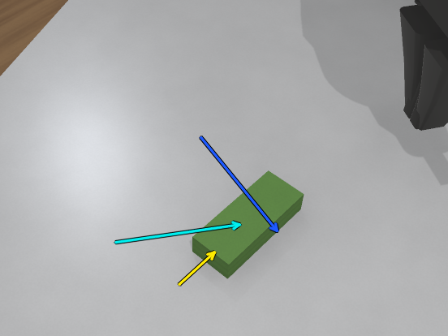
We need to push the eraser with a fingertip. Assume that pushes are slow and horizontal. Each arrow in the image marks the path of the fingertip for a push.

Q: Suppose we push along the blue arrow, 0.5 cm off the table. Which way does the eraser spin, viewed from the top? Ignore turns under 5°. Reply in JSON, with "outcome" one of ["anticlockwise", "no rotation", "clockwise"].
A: {"outcome": "clockwise"}
